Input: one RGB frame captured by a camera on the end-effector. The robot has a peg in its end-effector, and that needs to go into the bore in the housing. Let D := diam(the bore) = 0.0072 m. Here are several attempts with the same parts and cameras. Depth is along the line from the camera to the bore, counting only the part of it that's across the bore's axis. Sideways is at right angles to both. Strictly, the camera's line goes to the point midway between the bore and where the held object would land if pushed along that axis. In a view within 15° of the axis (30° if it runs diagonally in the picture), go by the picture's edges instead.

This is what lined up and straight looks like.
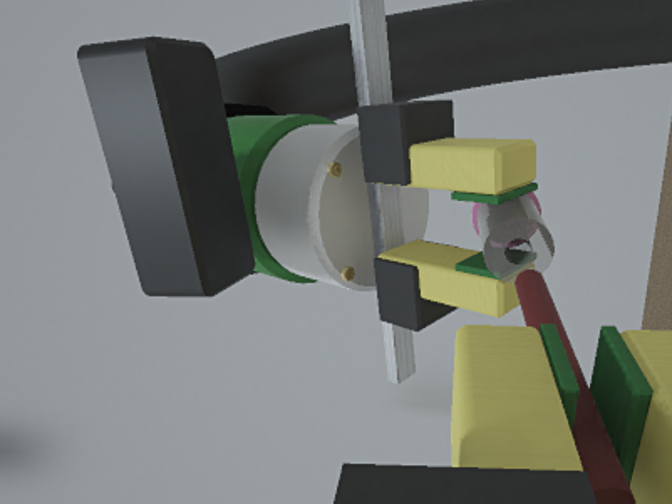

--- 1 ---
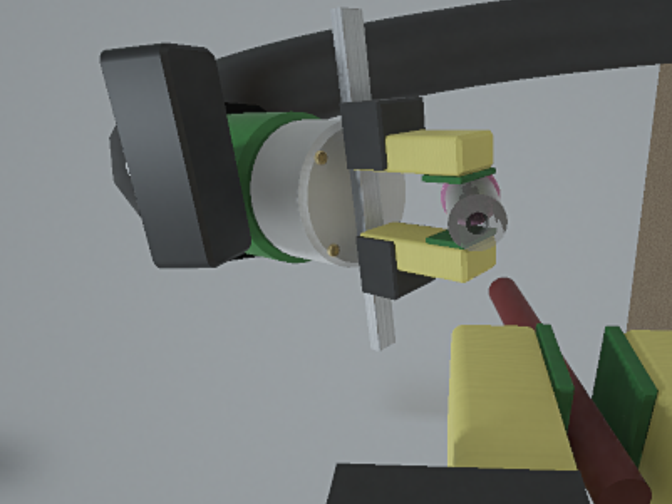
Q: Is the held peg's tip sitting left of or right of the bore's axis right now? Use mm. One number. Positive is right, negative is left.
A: 1.6
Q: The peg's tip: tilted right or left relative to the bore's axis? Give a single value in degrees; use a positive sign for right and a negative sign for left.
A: -6
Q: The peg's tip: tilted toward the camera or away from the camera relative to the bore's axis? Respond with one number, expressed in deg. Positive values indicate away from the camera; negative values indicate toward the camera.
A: 1
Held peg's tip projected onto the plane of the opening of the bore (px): [483, 225]
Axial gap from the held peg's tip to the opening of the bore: 45.9 mm

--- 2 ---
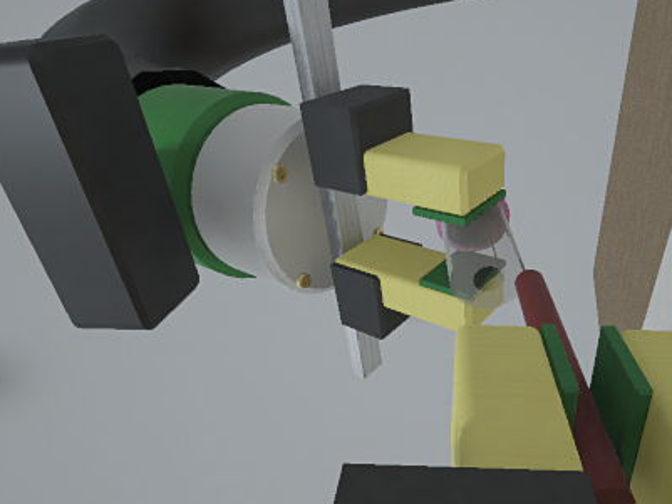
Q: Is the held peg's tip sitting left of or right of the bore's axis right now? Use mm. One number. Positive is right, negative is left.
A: 8.8
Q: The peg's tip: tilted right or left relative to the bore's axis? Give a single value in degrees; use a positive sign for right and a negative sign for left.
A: 1
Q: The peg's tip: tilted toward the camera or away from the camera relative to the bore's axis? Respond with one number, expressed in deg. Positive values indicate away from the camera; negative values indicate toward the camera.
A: 11
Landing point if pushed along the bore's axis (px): [523, 265]
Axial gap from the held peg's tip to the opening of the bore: 7.1 mm

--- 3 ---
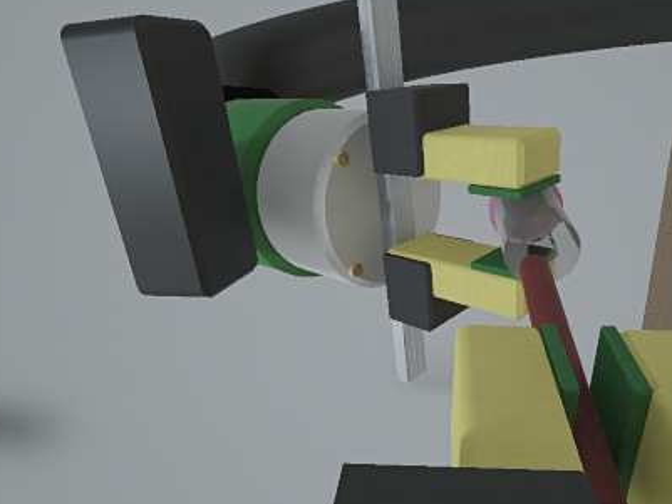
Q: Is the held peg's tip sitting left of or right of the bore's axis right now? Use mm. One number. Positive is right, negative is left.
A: -2.9
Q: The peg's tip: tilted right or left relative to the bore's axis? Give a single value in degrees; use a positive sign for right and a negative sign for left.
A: 2
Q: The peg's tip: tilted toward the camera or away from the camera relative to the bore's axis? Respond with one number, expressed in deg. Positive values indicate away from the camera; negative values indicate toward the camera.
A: -3
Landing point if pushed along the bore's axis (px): [528, 250]
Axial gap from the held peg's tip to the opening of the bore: 9.4 mm
